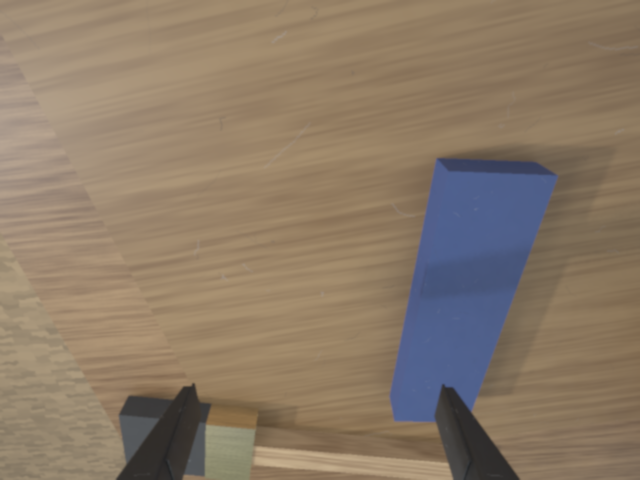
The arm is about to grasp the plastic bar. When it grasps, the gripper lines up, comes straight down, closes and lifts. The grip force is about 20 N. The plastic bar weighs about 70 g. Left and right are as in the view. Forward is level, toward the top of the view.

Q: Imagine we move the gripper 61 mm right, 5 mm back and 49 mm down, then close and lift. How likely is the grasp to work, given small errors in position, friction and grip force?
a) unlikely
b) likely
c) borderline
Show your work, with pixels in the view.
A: Open fingertips: [370, 310] and [543, 312]
Their height above the table: 10 mm
Way in: clear.
The fingers overlap it by 5 mm from their tips.
Width at the pads: 38 mm
Once gripped, the pads press on it head-on.
Weight: about 70 g
Center of mass: [454, 311], 2 mm horizontally from the middle of where it's gripped
The pads can hold that.
Answer: b
